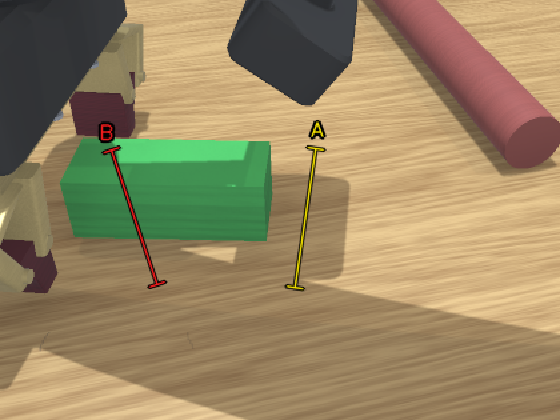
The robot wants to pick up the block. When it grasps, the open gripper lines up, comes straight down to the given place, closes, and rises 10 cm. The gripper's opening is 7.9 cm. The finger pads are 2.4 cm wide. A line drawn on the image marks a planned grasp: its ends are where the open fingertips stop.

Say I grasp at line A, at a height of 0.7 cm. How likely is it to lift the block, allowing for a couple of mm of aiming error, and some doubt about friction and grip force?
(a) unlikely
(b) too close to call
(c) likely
a
